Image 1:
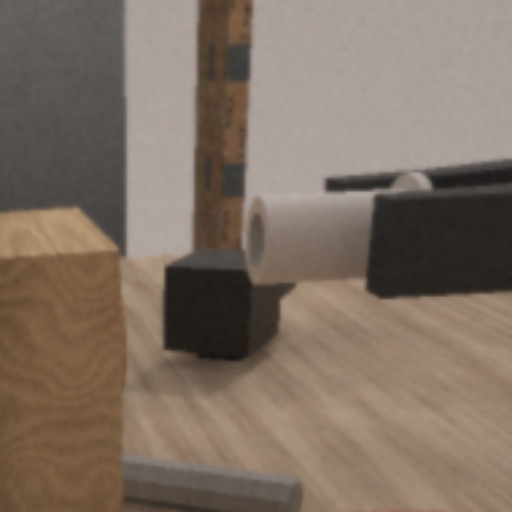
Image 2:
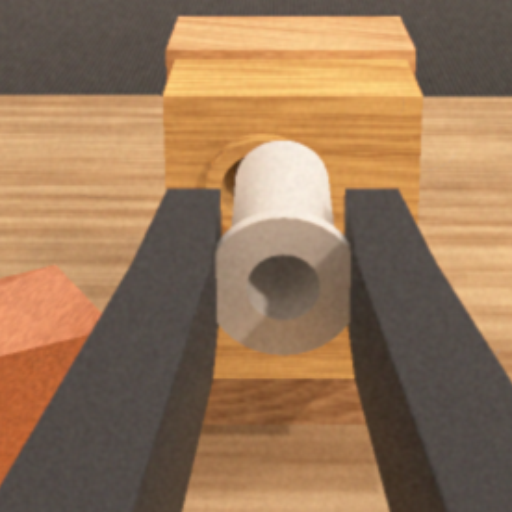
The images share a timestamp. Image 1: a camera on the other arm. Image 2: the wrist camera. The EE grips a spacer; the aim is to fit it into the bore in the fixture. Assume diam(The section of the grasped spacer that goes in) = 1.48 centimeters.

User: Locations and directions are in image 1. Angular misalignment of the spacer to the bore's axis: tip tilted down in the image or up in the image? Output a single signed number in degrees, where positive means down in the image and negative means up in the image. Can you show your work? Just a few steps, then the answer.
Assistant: Tip at x=256, y=241
20 mm back along its center line: x=364, y=235
If it were straight, that would be at x=364, y=234
The difference has a component of 1.3 px down in the image
At about 5.9 px/mm, that's 1.3 / 5.9 = 0.2 mm
Its tail end leans asin(0.2 / 20) = 1° that way, so its tip points up in the image
Answer: -1
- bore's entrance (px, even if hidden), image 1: x=116, y=337
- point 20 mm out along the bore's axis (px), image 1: x=224, y=329
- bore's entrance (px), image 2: x=261, y=191
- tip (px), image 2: x=281, y=183
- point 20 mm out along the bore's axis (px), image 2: x=260, y=245
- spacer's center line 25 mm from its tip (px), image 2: x=283, y=270
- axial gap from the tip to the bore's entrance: 26.2 mm
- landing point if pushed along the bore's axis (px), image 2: x=280, y=120
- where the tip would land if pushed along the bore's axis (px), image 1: x=112, y=250
